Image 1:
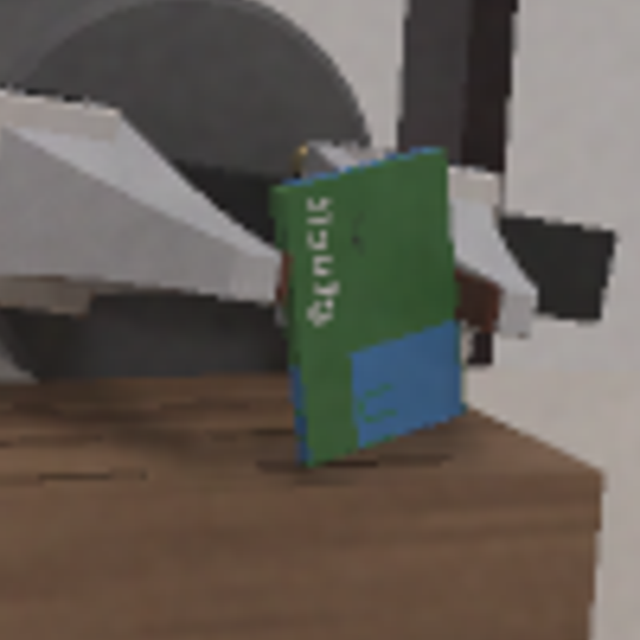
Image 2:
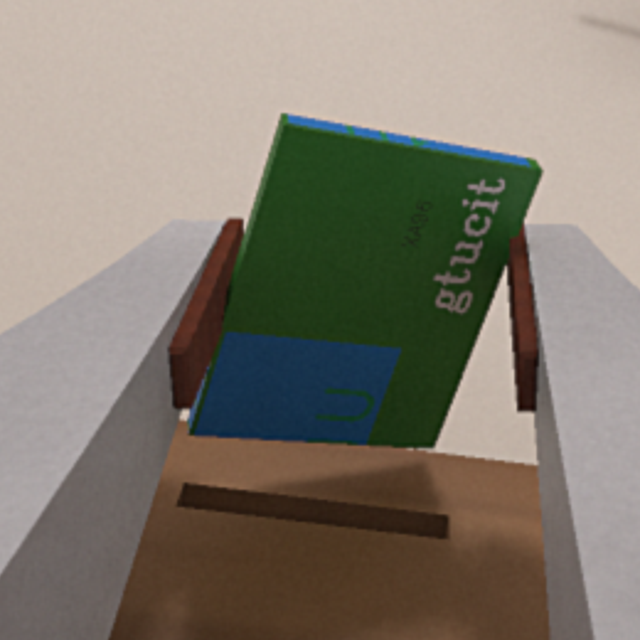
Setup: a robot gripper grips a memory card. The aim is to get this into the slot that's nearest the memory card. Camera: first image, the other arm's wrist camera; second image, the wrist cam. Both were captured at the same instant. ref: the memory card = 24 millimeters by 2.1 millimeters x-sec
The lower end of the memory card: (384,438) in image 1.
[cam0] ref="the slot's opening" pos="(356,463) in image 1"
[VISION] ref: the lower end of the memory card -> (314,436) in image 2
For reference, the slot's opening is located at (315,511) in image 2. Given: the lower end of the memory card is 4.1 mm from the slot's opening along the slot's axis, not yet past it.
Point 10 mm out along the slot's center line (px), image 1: (361,380)
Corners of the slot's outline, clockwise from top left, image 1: (254,465), (445,456), (456,461), (263,471)
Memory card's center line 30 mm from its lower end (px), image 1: (361,184)
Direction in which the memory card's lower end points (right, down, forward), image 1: [0.09, 0.94, 0.33]
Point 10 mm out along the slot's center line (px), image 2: (328,421)
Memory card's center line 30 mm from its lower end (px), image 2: (411,162)
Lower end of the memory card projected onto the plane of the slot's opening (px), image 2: (310,471)
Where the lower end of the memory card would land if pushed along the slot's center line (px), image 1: (382,472)

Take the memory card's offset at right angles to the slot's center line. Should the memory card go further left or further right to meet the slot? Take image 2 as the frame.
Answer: right

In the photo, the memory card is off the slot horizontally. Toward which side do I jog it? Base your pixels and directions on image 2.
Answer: The right side

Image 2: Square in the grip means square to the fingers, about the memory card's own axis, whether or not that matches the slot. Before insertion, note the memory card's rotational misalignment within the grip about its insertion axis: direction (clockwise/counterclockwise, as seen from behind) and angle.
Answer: Counterclockwise, 17°

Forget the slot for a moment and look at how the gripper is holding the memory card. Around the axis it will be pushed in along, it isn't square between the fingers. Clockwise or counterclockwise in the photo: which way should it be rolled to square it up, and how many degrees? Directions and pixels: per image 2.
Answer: clockwise, 17 degrees

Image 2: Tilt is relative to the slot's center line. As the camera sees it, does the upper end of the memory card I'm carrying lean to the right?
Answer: Yes

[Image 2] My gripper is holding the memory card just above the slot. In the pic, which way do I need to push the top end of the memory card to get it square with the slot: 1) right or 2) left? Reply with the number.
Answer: 2

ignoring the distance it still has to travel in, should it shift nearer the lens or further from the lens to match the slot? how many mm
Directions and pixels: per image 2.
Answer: nearer the lens, 5 mm

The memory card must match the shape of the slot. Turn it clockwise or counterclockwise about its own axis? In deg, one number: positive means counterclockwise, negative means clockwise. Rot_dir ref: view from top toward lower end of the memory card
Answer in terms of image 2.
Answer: -16
